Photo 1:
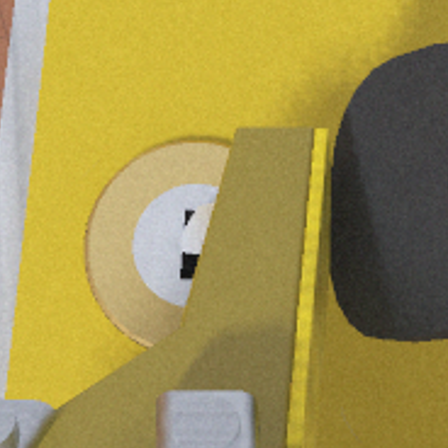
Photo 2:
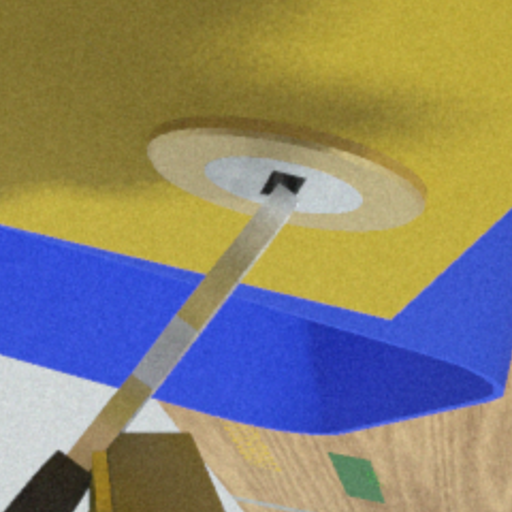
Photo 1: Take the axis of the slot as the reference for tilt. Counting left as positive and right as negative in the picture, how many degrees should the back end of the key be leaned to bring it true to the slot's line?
24°
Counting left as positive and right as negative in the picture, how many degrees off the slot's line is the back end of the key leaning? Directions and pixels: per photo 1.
-24°
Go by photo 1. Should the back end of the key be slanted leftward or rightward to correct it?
It should be slanted leftward.
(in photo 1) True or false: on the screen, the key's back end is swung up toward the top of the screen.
False
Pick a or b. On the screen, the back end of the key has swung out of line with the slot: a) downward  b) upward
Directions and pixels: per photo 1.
a
